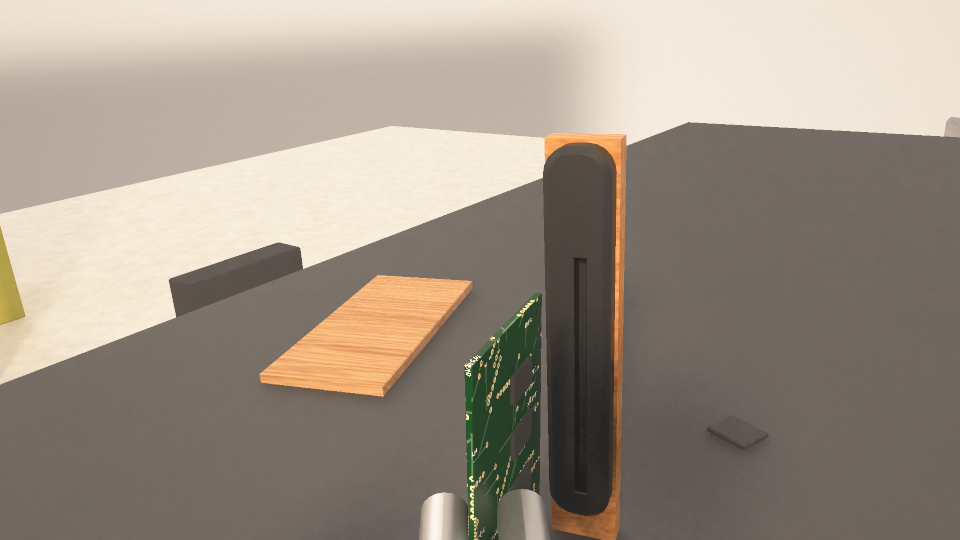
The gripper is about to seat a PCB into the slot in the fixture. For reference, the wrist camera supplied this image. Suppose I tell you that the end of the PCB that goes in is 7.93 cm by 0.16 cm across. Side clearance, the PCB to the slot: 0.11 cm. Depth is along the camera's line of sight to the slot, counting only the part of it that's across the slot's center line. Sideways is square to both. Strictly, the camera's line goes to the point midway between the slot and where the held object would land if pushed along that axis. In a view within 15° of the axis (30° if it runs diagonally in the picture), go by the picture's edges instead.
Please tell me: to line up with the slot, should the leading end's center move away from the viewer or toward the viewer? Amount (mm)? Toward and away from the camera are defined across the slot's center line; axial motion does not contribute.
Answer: Away, 6 mm
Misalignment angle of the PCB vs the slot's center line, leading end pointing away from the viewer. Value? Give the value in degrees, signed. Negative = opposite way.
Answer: 1
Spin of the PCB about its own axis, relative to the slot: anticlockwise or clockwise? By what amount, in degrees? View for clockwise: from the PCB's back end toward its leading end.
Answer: Clockwise, 1°
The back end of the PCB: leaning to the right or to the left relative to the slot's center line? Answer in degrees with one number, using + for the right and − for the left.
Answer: -2
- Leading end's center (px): (537, 438)
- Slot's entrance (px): (580, 382)
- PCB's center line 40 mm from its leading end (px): (476, 534)
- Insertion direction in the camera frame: [0.37, -0.33, 0.87]
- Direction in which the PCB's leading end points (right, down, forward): [0.38, -0.30, 0.87]
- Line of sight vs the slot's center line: 32°
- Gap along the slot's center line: 44 mm
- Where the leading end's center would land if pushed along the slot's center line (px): (580, 362)
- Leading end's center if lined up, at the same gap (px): (537, 461)
